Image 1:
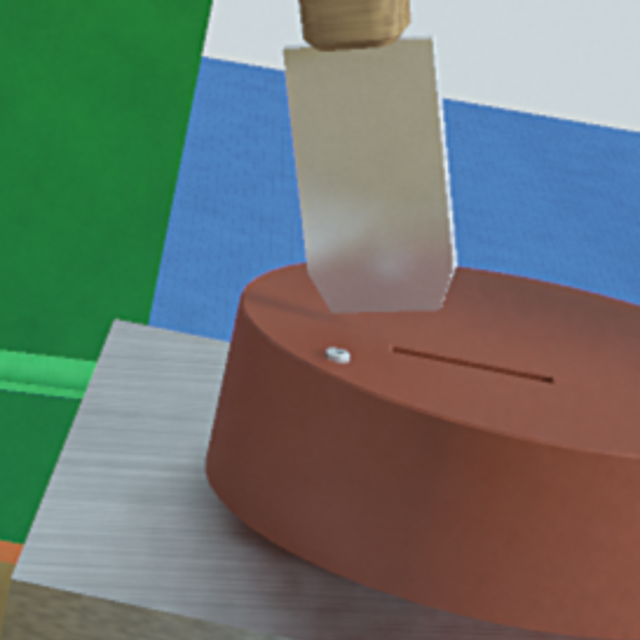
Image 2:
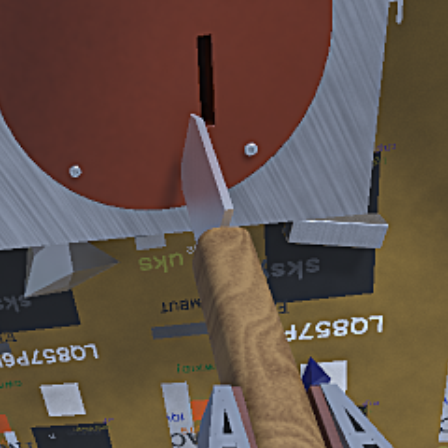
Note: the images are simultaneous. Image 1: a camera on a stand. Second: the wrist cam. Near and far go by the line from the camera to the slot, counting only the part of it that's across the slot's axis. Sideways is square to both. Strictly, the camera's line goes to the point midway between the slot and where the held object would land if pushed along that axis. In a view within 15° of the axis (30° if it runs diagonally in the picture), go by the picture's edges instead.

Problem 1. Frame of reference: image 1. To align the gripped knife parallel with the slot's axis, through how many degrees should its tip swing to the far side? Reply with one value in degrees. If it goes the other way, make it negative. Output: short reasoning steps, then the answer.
If it were straight, the gripped knife would be seen about 75° from end-on
It's seen about 69° from end-on
Its rear end leans 75 - 69 = 6° to the near side, so its tip points to the far side
=> -6
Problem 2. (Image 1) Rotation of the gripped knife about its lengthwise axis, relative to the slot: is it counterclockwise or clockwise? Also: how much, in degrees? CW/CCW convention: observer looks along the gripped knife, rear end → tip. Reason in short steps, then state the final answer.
Across its tip, its midline runs from (332, 312) to (440, 308)
Matched to the slot, that would run from (331, 315) to (441, 305)
So it's rolled about 11° clockwise
=> 11 degrees clockwise
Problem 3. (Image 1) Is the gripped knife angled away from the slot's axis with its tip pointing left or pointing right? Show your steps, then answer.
Tip at (386, 310)
50 mm back along its center line: (358, 40)
If it were straight, that would be at (450, 36)
The difference has a component of 87.9 px left
At about 5.87 px/mm, that's 87.9 / 5.87 = 15.0 mm
Its rear end leans asin(15.0 / 50) = 17° that way, so its tip points right
=> right
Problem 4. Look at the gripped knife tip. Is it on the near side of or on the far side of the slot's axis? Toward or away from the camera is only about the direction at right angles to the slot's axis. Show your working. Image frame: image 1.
Image 1: tip at (386, 310), slot at (471, 363)
Image 2: tip at (187, 140), slot at (206, 82)
Let g be the gap along the axis, d the offset away from image 1's camera, and s the offset to the right in image 1
s ≈ -16.8 mm
In image 1 it looks 6.0 mm out along the axis: 0.96 g + 0.27 d = 6.0
In image 2 it looks -11.8 mm across the axis (right is positive): -0.93 d + 0.36 s = -11.8
Solving: g = 4.5 mm, d = 6.2 mm
=> far side
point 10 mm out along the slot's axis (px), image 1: (485, 310)
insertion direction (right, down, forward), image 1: [-0.14, 0.91, 0.38]
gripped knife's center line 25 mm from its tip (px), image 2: (201, 188)
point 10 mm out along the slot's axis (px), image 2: (208, 90)
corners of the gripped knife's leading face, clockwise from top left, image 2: (190, 114), (194, 114), (184, 164), (181, 164)
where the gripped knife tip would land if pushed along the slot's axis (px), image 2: (186, 136)
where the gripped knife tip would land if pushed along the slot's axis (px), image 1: (380, 334)
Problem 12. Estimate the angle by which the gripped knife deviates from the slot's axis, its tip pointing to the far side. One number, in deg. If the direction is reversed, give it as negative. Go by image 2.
-19
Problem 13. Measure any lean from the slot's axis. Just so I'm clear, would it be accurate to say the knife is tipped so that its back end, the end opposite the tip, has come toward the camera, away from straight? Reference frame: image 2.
No
